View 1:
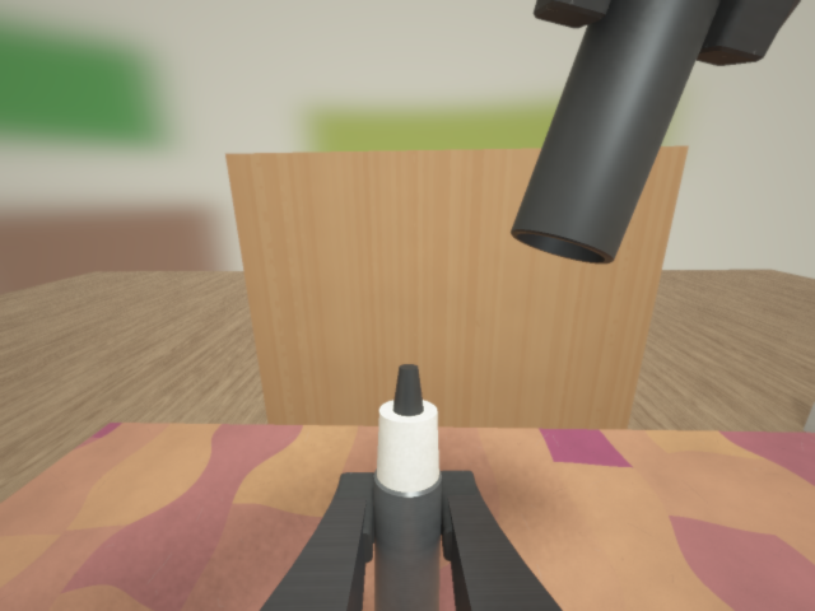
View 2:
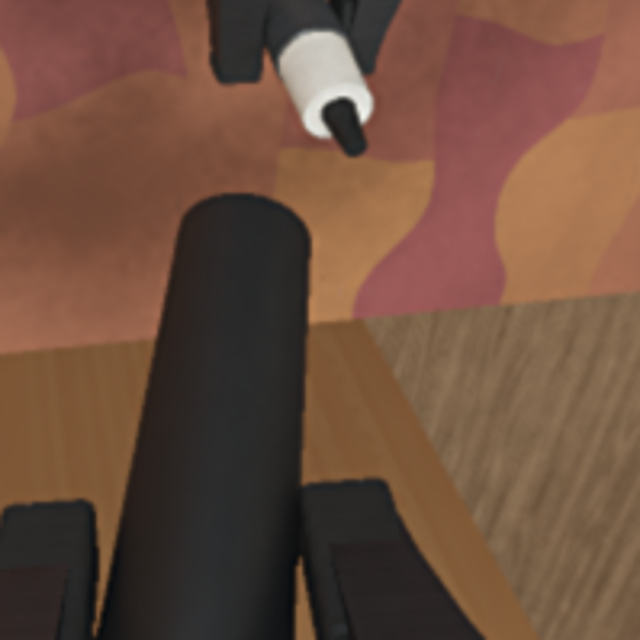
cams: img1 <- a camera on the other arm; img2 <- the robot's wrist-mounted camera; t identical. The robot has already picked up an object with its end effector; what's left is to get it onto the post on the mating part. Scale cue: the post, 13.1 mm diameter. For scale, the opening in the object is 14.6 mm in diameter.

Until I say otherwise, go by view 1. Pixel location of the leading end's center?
(558, 248)

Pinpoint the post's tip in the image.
(408, 366)

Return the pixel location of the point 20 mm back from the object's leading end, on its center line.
(604, 131)

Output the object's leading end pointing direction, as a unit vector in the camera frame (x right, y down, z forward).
[-0.33, 0.94, 0.11]

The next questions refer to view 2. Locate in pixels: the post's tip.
(356, 148)

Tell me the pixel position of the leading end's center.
(244, 238)

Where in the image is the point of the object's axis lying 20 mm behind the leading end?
(227, 378)

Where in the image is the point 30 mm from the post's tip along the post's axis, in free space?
(429, 303)

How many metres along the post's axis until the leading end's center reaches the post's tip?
0.0235 m

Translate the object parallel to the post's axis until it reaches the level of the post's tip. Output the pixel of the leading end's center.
(207, 115)

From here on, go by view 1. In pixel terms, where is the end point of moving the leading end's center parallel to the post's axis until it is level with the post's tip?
(550, 382)

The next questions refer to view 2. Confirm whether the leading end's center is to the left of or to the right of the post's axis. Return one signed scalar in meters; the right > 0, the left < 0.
-0.0192

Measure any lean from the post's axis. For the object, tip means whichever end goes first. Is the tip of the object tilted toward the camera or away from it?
away

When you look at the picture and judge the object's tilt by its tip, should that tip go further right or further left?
The tip should go further left.

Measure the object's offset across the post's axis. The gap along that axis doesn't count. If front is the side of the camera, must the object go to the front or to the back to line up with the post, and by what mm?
To the back, 18.5 mm.

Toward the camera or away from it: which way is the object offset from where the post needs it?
Toward
